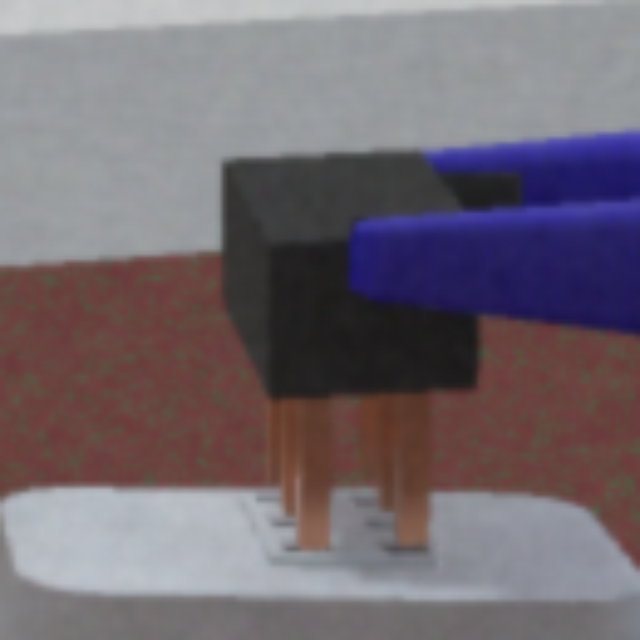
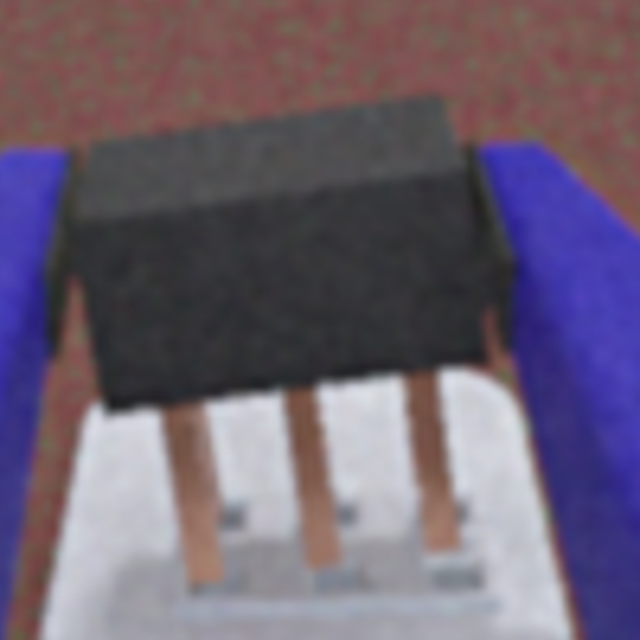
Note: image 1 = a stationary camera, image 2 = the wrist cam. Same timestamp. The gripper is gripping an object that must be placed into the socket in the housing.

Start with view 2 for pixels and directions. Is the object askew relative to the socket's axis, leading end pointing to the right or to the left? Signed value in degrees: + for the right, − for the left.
6

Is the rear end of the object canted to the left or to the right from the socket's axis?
Left

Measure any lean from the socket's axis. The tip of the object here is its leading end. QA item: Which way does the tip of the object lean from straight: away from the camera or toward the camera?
The tip leans 3° toward the camera.

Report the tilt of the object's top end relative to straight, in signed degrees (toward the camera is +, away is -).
-3°
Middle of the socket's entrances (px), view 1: (339, 521)
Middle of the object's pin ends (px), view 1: (345, 508)
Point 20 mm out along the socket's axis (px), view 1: (346, 367)
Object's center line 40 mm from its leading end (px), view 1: (347, 204)
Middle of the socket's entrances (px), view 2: (334, 543)
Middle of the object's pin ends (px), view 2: (321, 528)
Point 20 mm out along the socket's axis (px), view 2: (330, 371)
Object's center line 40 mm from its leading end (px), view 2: (266, 165)
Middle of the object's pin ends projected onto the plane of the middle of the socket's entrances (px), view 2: (322, 545)
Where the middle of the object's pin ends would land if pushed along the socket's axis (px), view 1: (344, 524)

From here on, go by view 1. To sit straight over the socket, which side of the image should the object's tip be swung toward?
Left

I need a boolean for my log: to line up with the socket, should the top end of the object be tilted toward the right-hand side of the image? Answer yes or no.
yes
